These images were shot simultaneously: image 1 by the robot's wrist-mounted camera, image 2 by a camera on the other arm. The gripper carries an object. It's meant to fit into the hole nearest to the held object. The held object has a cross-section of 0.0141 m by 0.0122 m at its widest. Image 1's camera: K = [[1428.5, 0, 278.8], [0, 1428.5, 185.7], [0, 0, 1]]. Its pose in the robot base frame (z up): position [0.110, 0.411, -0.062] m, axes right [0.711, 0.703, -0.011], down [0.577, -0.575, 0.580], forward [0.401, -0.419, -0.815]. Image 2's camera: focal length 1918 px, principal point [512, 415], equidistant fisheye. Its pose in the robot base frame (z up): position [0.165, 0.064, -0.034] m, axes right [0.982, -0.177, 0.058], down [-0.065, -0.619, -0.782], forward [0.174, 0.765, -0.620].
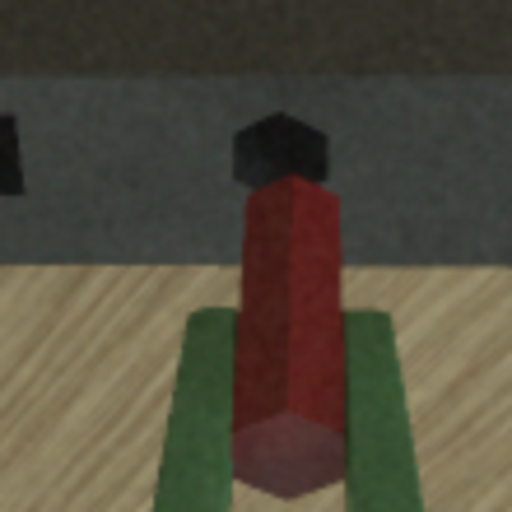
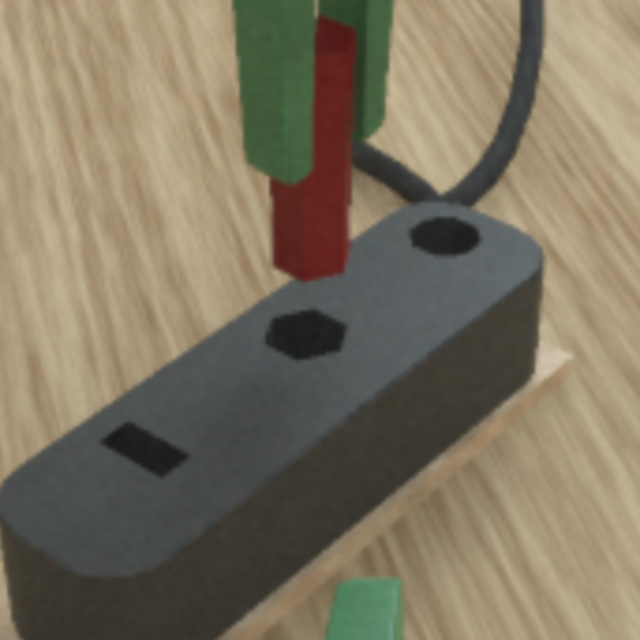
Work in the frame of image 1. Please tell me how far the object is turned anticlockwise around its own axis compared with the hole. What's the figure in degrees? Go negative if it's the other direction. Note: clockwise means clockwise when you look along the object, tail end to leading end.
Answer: 0

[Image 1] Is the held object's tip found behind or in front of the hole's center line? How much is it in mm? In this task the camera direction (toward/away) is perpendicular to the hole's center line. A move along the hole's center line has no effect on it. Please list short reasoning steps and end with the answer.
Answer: Image 1: leading end at [292, 217], hole at [280, 157]
Image 2: leading end at [310, 258], hole at [305, 334]
Let g be the gap along the axis, d the offset away from image 1's camera, and s the offset to the right in image 1
s ≈ 1.8 mm
In image 1 it looks 7.9 mm out along the axis: 0.56 g + 0.83 d - 0.01 s = 7.9
In image 2 it looks 12.8 mm out along the axis: 0.81 g - 0.38 d + 0.45 s = 12.8
Solving: g = 14.6 mm, d = -0.3 mm
So: 0.3 mm in front
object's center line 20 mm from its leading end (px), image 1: [290, 319]
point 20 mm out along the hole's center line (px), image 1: [278, 245]
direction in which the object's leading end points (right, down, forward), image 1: [0.02, -0.60, 0.80]
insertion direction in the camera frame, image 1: [0.01, -0.58, 0.81]
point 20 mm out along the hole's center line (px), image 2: [305, 236]
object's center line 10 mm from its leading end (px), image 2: [311, 208]
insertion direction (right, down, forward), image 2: [-0.06, 0.78, 0.62]
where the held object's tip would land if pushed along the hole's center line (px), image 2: [310, 328]
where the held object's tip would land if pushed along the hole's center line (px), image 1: [293, 155]
